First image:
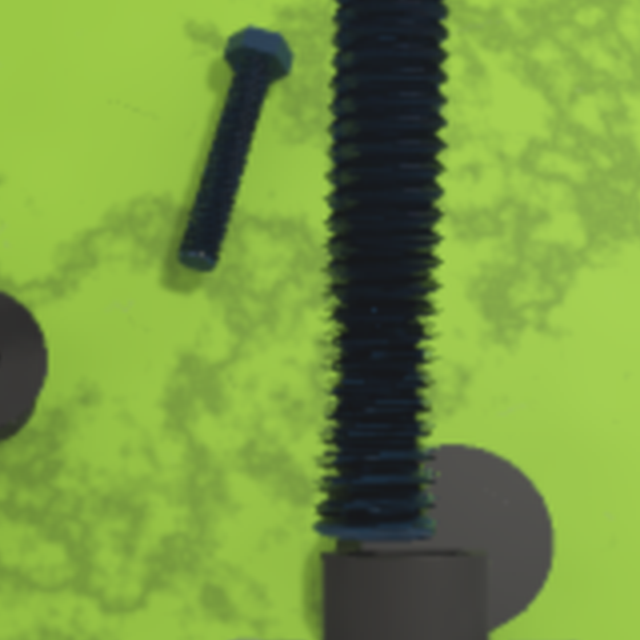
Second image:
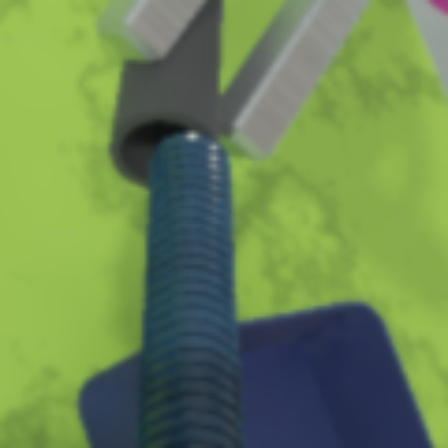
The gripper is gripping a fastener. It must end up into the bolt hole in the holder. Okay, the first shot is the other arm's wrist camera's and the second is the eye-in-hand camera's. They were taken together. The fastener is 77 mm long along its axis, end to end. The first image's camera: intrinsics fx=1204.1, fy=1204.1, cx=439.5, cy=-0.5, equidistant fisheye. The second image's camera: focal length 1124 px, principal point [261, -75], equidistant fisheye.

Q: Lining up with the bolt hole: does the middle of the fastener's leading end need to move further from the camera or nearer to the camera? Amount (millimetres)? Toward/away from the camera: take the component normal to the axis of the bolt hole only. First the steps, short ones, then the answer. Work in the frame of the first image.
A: The first image: tip at [374, 534], bolt hole at [404, 553]
The second image: tip at [190, 163], bolt hole at [163, 153]
Let g be the gap along the axis, d the offset away from the first image's camera, and s the offset to the right in the first image
s ≈ -2.8 mm
In the first image it looks 1.8 mm out along the axis: 1.0 g + 0.05 d = 1.8
In the second image it looks 4.1 mm across the axis (right is positive): -0.68 d - 0.73 s = 4.1
Solving: g = 2.0 mm, d = -3.0 mm
Answer: further, 3.0 mm
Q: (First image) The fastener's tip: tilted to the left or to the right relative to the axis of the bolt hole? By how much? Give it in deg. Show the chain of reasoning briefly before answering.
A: Tip at [374, 534]
50 mm back along its center line: [391, 21]
If it were straight, that would be at [375, 35]
The difference has a component of 16.2 px to the right
At about 9.86 px/mm, that's 16.2 / 9.86 = 1.6 mm
Its rear end leans asin(1.6 / 50) = 2° that way, so its tip points to the left
Answer: left, 2°
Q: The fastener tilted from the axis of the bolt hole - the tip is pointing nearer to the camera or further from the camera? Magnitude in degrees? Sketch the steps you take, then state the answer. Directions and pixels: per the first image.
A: If it were straight, the fastener would be seen about 88° from end-on
It's seen about 83° from end-on
Its rear end leans 88 - 83 = 5° nearer to the camera, so its tip points further from the camera
Answer: further, 5°
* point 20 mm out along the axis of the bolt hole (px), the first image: [403, 350]
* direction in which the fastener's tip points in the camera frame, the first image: [-0.02, 0.95, -0.32]
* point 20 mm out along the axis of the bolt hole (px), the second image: [153, 252]
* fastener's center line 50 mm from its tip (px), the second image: [190, 436]
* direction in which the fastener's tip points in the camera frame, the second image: [-0.05, -0.43, 0.90]
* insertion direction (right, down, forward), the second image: [-0.01, -0.50, 0.87]
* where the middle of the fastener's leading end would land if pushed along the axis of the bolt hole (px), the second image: [191, 154]
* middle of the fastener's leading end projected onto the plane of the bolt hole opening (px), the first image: [374, 554]
